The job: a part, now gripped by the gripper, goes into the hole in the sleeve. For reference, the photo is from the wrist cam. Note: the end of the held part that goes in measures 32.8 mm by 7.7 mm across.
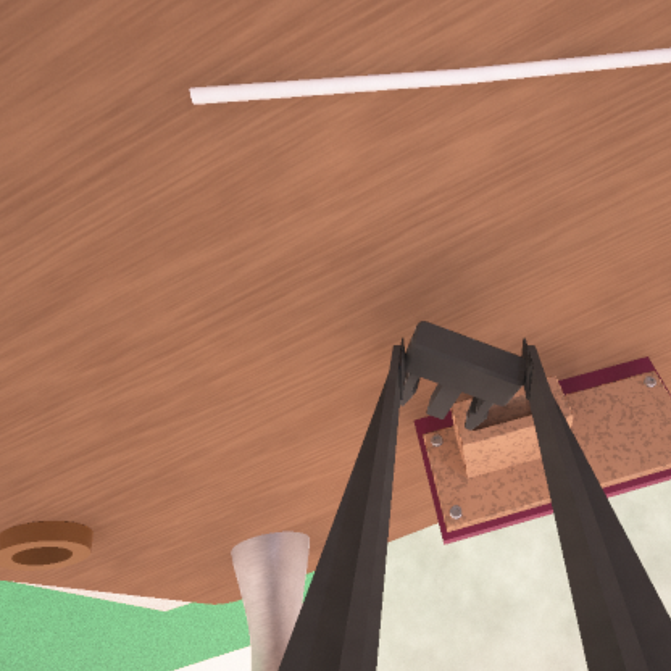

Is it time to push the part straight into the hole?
Not yet. Swing the part's rear end 21.5° left and 3.2° to the far side, pivoting on its leading end. Turn it 27.7° counterclockwise, as seen from its rear end. Move the part 28 mm right and 4 mm to the far side. Then push it straight in.

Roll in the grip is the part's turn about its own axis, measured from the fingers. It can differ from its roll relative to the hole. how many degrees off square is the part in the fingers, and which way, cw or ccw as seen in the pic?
14.0° cw

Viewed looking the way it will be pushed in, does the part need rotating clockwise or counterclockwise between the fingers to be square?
counterclockwise
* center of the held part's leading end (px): (436, 408)
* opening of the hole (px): (510, 409)
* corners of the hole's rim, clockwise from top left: (464, 410), (548, 388), (557, 408), (471, 431)
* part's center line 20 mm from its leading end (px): (452, 382)
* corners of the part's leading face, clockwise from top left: (401, 385), (476, 412), (472, 430), (395, 403)
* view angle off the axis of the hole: 27.4°
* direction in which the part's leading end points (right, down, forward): [-0.27, 0.54, 0.80]
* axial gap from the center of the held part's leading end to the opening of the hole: 15 mm
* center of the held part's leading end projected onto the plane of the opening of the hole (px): (440, 426)
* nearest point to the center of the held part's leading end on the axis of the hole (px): (510, 390)
